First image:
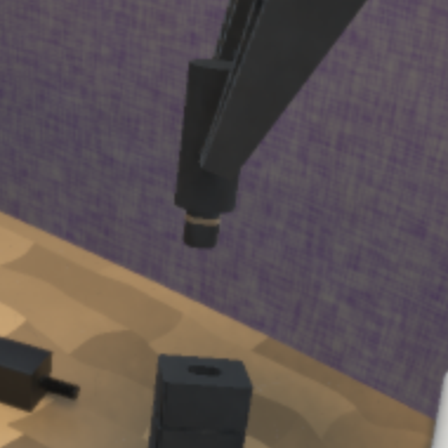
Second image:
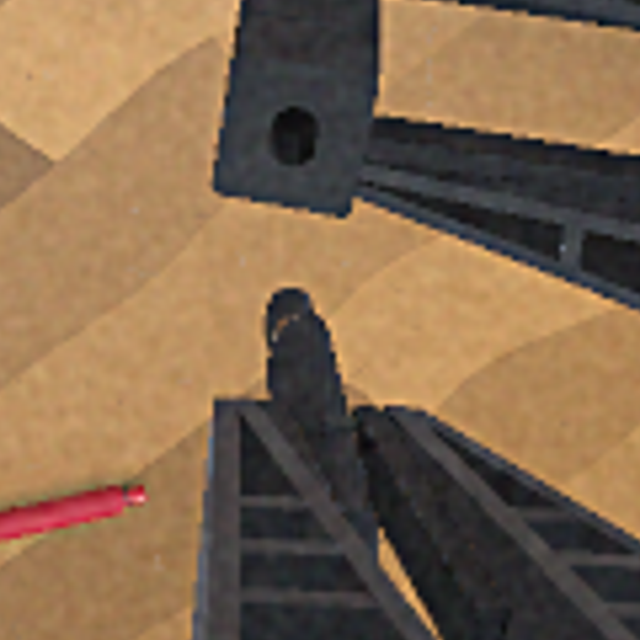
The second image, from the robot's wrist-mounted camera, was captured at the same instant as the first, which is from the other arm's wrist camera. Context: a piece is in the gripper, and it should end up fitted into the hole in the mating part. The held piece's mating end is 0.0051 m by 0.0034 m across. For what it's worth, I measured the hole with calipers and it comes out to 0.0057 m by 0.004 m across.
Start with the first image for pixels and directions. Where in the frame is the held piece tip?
[199, 243]
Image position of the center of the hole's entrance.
[204, 370]
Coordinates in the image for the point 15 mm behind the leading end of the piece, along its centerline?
[211, 148]
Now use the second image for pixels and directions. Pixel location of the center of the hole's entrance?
[294, 137]
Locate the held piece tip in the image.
[286, 311]
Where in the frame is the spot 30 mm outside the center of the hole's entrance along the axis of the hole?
[271, 351]
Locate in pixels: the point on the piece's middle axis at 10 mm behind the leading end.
[306, 394]
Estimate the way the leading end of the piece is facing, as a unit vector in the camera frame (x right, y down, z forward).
[0.03, -0.60, 0.80]
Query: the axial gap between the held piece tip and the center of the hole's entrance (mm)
20.2
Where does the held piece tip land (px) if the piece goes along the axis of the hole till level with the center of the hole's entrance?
[300, 172]
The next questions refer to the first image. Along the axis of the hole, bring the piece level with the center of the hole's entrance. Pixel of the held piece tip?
[185, 371]
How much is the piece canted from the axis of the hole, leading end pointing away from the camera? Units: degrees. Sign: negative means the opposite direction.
11.8
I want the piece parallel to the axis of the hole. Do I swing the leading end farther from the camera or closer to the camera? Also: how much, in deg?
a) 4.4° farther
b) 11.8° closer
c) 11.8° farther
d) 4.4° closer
b
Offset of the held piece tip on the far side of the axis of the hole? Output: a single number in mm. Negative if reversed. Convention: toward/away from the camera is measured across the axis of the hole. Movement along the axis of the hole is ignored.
-1.6
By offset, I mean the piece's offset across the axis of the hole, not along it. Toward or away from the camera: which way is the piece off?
Toward the camera
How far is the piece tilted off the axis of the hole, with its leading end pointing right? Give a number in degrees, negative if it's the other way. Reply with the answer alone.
-1.6
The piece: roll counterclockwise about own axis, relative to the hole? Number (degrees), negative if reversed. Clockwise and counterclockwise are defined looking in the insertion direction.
0.0
